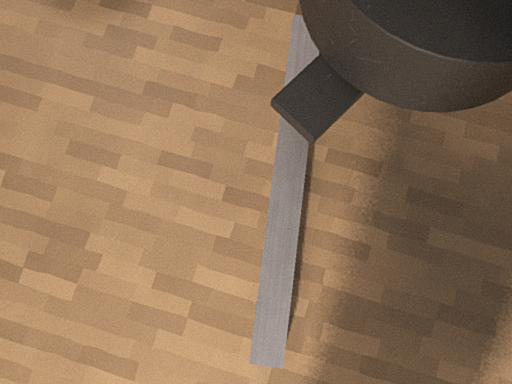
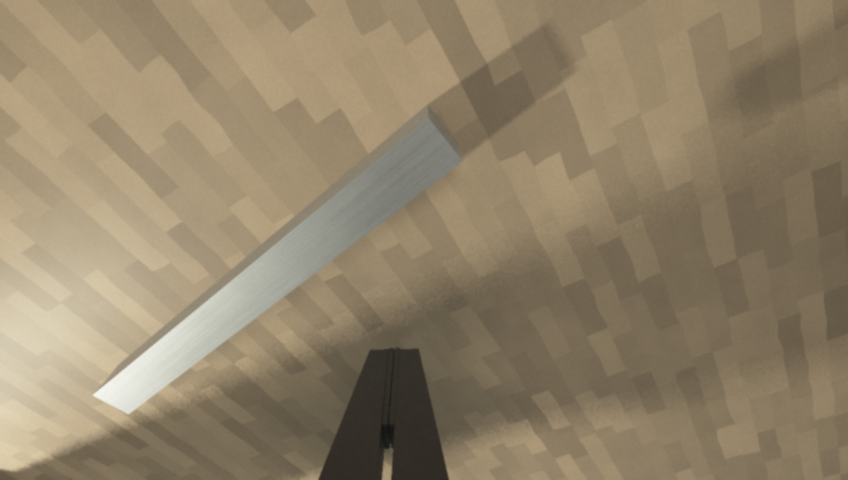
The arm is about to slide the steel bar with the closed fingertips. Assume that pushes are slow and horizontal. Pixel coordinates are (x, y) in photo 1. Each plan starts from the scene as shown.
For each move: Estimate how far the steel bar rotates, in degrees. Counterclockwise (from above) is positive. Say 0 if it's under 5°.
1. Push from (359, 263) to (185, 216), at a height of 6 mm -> -38
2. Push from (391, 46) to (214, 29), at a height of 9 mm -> 30
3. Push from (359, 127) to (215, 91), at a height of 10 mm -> 33
